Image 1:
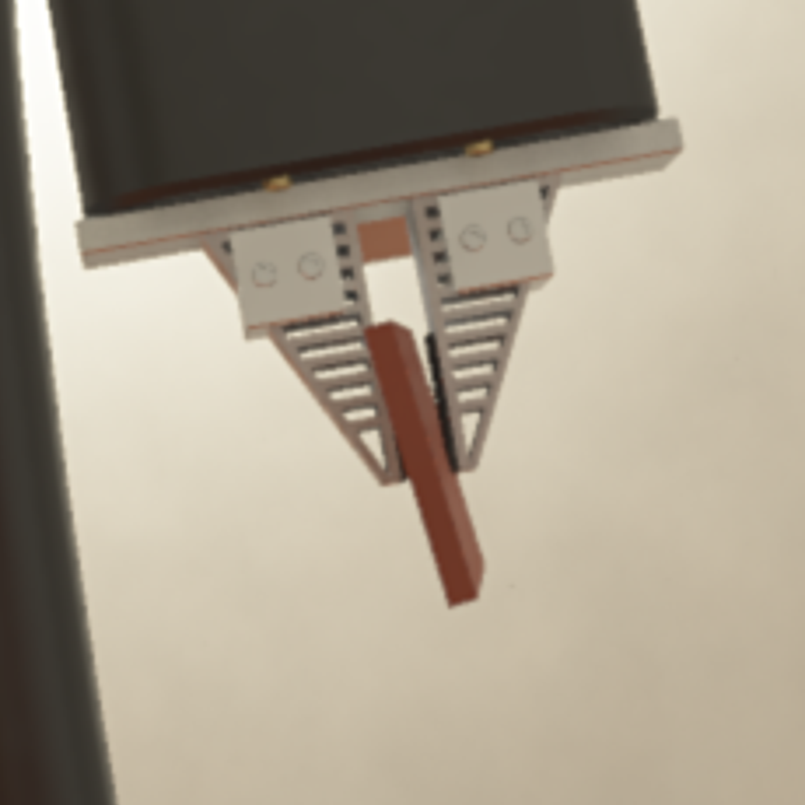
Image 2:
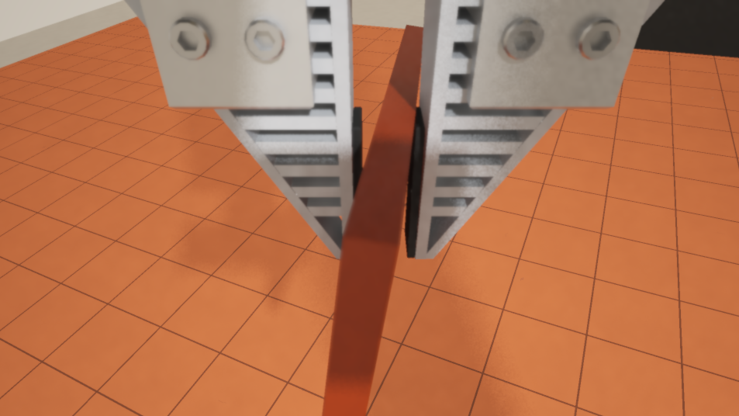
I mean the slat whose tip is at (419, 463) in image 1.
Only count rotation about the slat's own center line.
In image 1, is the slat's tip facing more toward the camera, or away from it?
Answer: toward

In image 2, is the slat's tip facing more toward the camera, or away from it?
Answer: away

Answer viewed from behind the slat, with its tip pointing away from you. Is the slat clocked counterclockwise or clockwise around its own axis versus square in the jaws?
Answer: clockwise

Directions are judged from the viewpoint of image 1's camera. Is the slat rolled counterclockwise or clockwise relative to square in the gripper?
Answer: counterclockwise

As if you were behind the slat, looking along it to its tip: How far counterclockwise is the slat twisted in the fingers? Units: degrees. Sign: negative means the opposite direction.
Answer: -7

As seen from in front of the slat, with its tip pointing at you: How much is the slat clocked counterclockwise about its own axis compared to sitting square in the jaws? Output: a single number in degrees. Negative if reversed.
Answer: 7
